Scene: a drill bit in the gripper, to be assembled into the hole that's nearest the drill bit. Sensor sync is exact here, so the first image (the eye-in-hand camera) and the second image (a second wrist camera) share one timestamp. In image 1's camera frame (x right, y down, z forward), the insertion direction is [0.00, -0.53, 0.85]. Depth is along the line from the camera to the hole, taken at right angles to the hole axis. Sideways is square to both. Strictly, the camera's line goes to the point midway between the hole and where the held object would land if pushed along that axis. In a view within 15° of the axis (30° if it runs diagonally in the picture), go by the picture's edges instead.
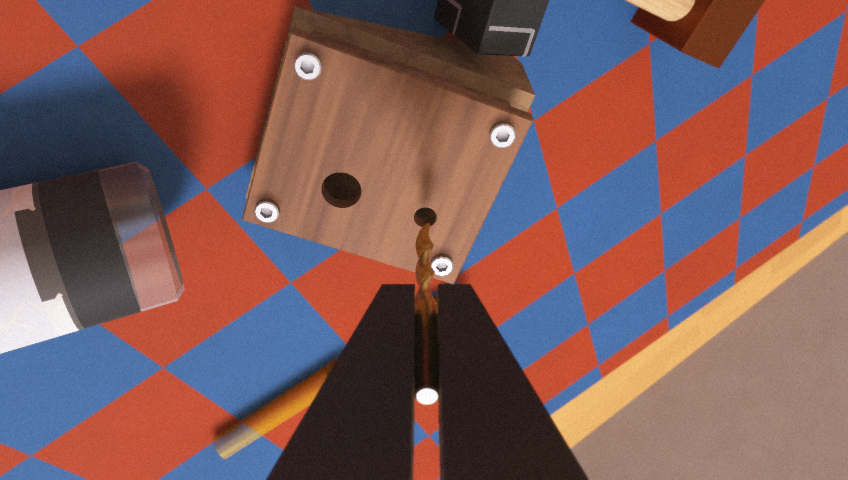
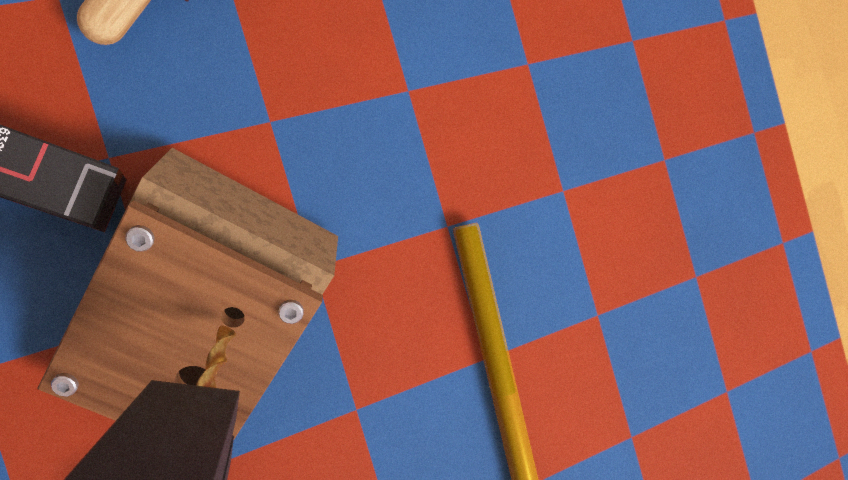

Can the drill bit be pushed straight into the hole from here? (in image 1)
Yes. It's lined up and straight, so slide it straight in.
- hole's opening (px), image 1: (425, 217)
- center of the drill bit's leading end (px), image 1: (424, 230)
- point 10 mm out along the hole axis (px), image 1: (425, 238)
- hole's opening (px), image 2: (232, 317)
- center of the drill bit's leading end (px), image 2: (227, 330)
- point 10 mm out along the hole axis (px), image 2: (224, 339)
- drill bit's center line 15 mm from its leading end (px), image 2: (214, 366)
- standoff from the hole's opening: 6.1 mm
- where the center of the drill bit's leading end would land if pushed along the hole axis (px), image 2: (232, 317)
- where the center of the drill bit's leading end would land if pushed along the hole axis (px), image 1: (424, 217)
